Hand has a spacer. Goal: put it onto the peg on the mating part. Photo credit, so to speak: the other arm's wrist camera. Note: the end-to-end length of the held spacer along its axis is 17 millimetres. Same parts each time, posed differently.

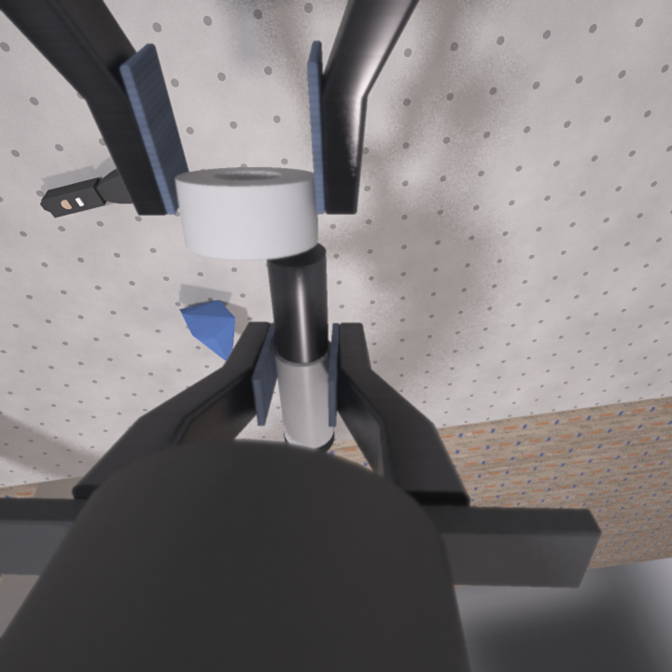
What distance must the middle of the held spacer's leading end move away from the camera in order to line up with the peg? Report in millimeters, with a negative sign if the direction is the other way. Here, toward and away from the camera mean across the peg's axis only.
-2
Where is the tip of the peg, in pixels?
(296, 252)
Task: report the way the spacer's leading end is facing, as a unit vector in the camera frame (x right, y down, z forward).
[-0.01, 0.89, 0.46]

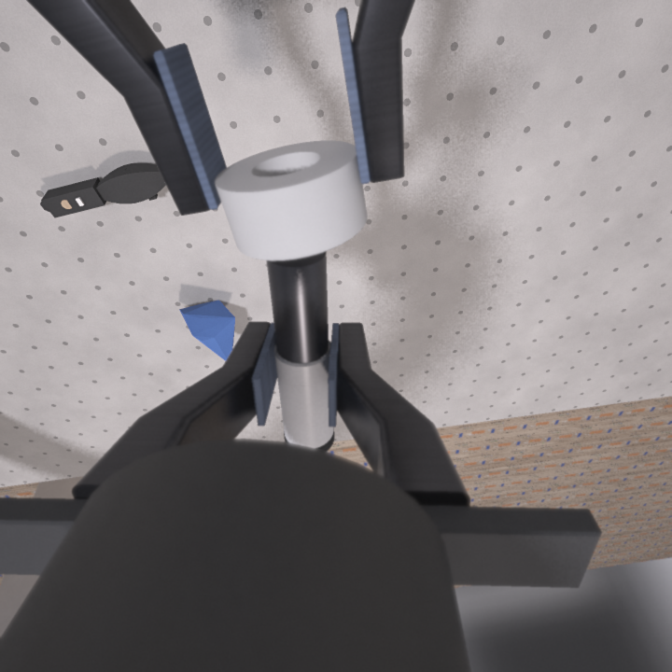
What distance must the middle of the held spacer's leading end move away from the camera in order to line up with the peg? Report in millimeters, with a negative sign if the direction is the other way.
0
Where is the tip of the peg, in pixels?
(296, 252)
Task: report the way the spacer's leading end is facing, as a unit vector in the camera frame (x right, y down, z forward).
[0.18, 0.78, 0.60]

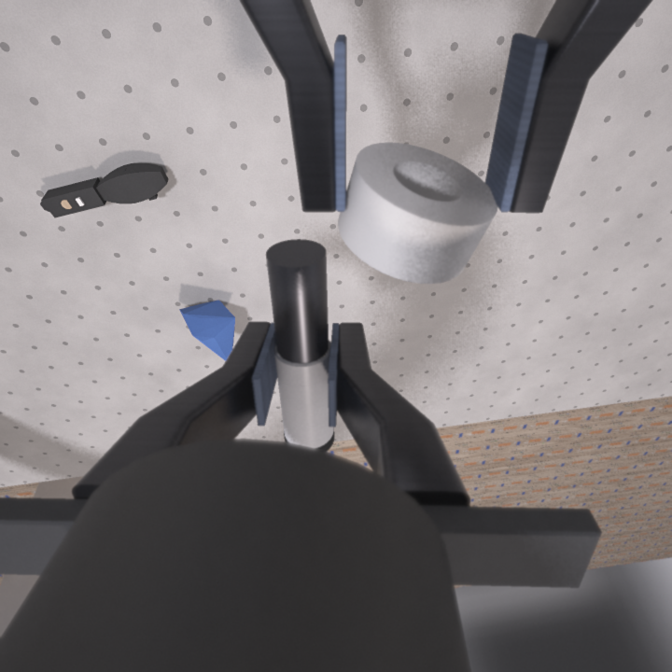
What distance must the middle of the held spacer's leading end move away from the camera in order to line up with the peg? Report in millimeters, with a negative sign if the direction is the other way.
3
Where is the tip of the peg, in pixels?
(296, 252)
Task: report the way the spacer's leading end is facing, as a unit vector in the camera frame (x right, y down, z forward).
[-0.25, 0.65, 0.71]

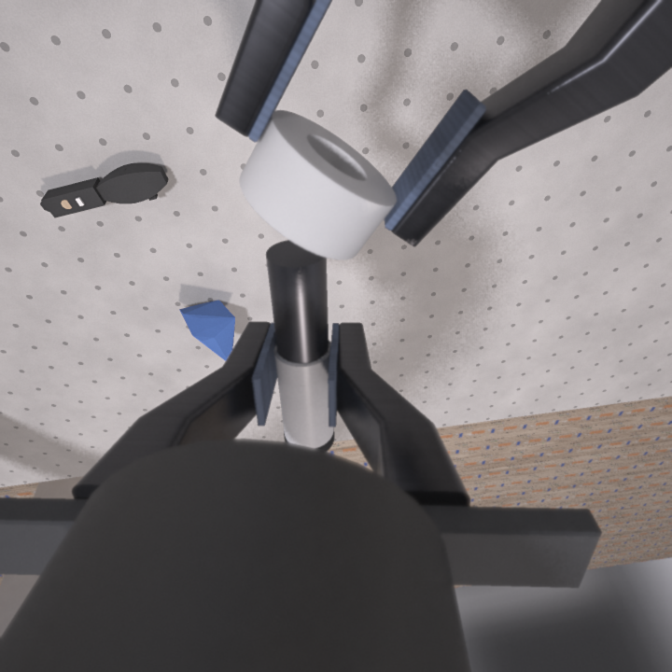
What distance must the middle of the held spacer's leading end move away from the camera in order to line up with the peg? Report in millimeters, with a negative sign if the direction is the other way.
1
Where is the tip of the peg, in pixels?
(296, 252)
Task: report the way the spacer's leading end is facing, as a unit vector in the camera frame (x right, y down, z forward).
[-0.55, 0.65, 0.52]

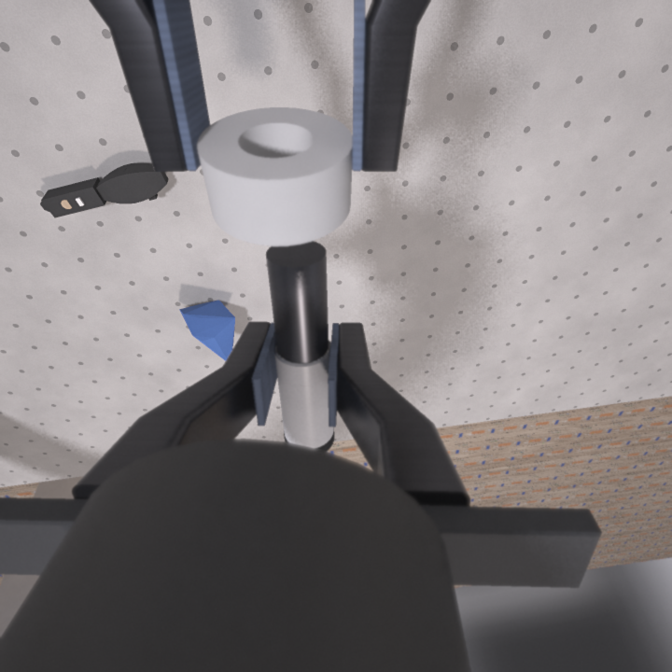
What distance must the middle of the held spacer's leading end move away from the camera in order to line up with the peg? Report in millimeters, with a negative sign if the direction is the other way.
0
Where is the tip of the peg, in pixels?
(296, 252)
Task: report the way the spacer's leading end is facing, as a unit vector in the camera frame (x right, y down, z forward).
[-0.02, 0.66, 0.75]

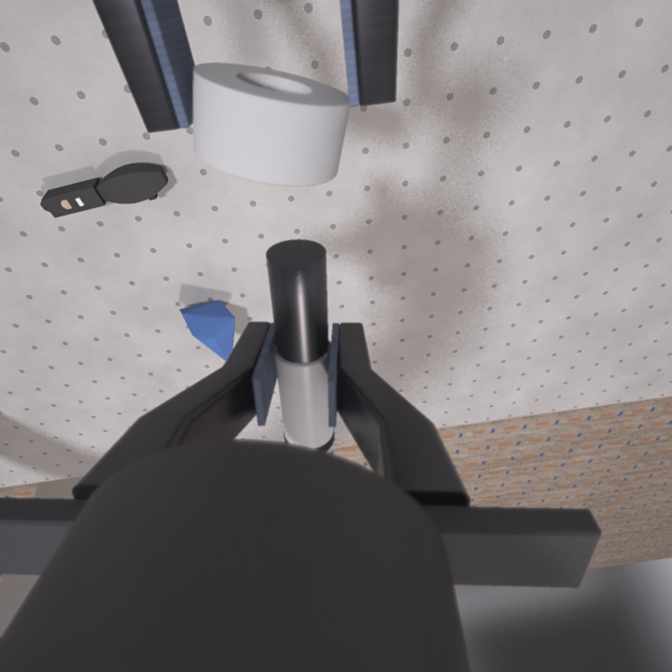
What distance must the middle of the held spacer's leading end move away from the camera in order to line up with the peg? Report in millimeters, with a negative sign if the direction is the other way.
-4
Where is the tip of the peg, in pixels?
(296, 252)
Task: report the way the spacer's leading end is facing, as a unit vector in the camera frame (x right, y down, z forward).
[-0.20, 0.78, 0.60]

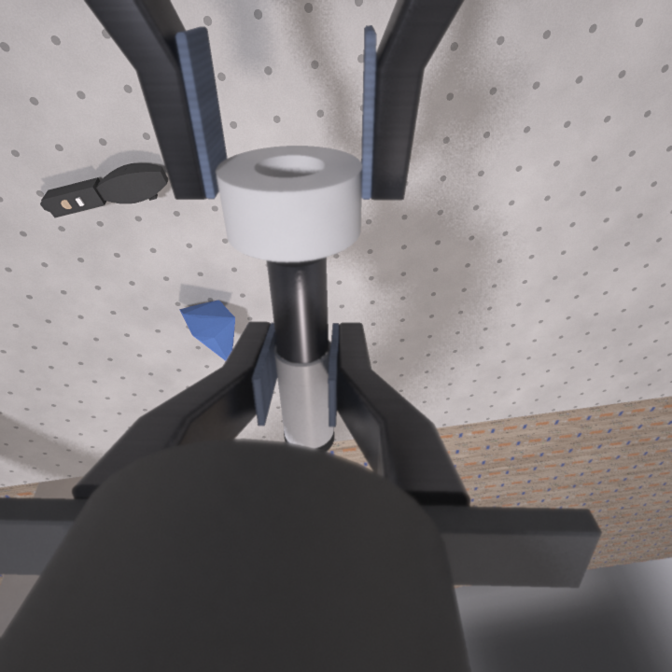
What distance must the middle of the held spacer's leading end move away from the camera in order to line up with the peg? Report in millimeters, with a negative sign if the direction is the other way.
0
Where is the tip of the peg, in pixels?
(296, 252)
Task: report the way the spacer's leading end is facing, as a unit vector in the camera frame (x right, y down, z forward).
[0.01, 0.79, 0.61]

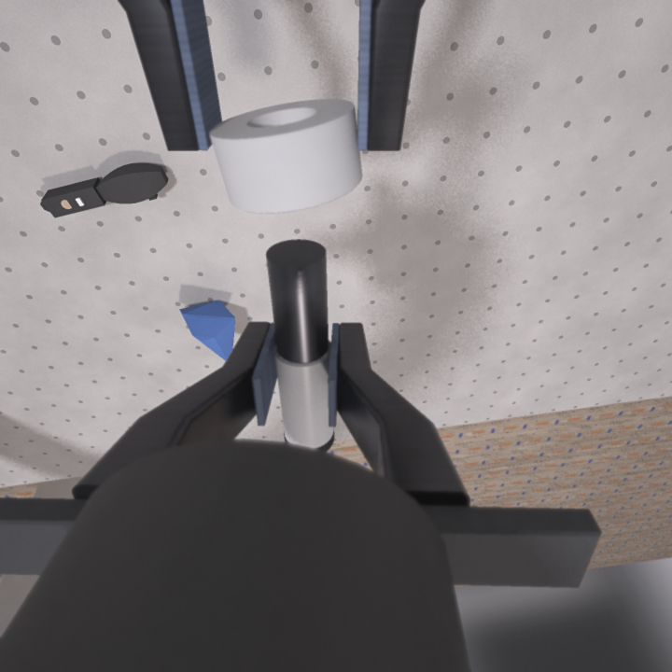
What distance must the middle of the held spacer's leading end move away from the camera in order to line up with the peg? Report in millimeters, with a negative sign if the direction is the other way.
-5
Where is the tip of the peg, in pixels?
(296, 252)
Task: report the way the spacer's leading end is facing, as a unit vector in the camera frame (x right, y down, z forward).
[0.15, 0.79, 0.60]
